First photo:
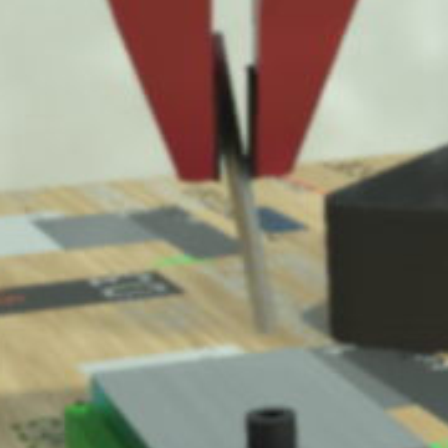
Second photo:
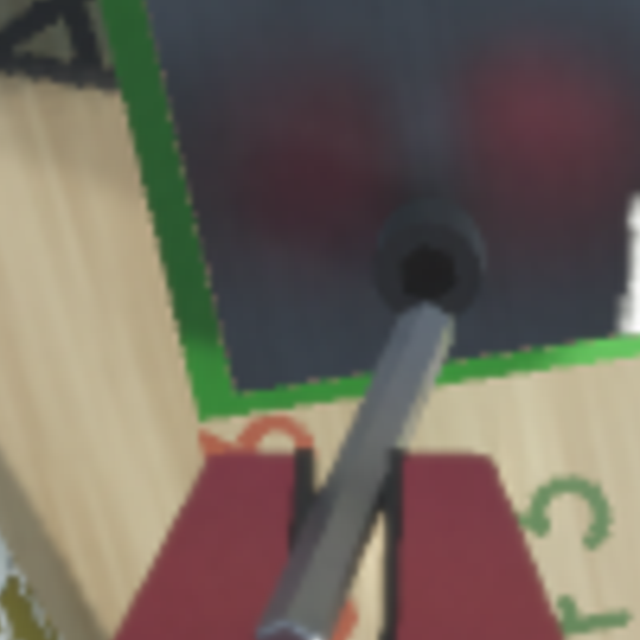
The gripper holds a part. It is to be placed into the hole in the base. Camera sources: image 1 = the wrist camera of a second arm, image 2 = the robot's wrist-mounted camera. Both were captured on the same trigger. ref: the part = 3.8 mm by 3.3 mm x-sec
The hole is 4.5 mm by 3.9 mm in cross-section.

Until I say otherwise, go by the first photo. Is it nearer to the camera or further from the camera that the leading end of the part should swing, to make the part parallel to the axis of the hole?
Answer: nearer
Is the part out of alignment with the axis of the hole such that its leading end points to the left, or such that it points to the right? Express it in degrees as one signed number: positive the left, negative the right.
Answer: -7.3
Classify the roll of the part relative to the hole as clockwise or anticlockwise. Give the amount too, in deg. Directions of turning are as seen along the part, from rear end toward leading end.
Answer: Unclear from this view: probably between 17.0° clockwise and 13.0° anticlockwise. A closer look or another angle would help.
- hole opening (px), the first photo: (270, 414)
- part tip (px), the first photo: (267, 329)
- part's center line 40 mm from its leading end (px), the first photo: (215, 59)
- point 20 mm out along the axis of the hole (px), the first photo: (263, 282)
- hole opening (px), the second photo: (427, 273)
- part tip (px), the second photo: (426, 327)
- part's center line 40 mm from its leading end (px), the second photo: (301, 617)
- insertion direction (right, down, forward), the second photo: [0.00, -0.45, 0.89]
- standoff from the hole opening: 12.7 mm
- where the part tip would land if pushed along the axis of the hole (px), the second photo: (432, 262)
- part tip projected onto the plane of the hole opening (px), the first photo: (272, 412)
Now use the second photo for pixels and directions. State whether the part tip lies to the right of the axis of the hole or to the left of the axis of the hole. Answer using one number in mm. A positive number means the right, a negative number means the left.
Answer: 0.2
